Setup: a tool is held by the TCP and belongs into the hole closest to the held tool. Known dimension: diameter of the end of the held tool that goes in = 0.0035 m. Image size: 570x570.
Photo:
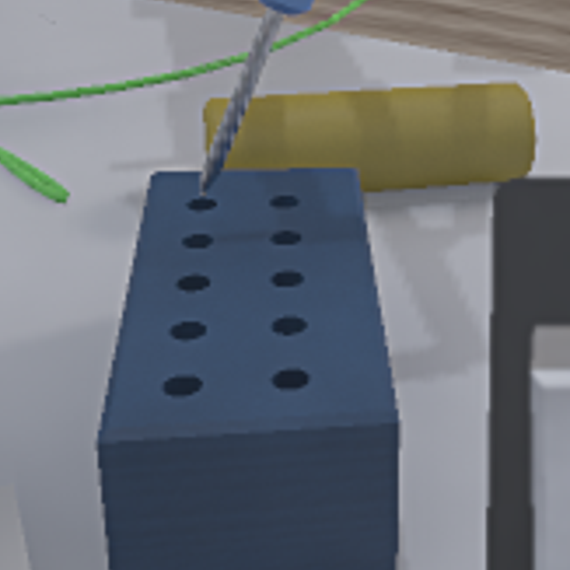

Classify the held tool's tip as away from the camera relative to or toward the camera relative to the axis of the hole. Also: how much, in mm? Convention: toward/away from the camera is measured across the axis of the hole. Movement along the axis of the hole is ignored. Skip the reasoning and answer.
away, 0.5 mm
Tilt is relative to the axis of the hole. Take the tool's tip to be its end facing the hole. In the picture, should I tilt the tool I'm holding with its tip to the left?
No
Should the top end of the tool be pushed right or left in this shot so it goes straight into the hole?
Left.
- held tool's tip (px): [201, 195]
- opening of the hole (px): [197, 241]
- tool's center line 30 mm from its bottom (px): [258, 54]
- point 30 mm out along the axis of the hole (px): [189, 95]
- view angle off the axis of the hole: 63 degrees
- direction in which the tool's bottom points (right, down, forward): [-0.42, 0.88, 0.22]
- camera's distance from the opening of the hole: 24.9 cm
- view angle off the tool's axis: 70 degrees
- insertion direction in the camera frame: [-0.06, 0.91, 0.40]
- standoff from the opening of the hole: 9.5 mm
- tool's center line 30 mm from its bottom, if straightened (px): [193, 45]
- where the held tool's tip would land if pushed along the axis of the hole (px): [203, 239]
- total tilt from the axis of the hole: 23 degrees
